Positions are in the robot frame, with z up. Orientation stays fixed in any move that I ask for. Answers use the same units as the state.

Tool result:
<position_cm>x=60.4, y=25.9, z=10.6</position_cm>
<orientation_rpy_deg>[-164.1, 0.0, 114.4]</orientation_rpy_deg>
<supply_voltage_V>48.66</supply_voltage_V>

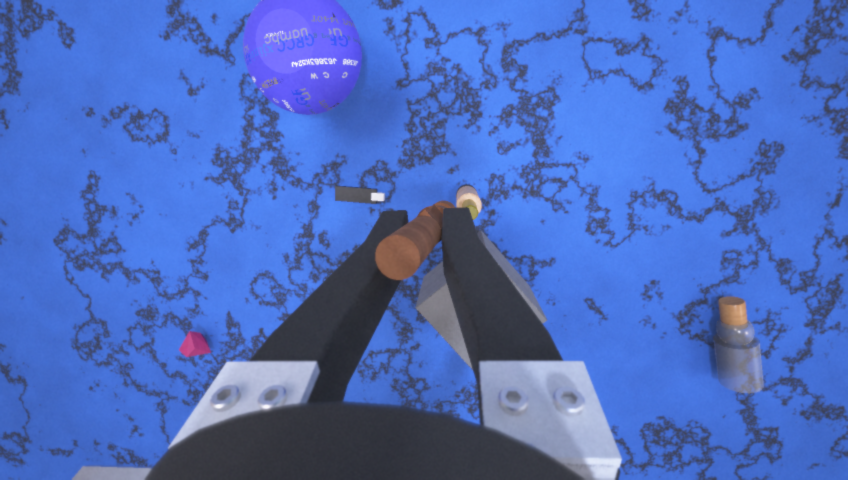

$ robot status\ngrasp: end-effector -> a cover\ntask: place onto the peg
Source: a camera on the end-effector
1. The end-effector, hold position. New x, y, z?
x=60.4, y=25.9, z=10.6
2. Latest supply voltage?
48.66 V
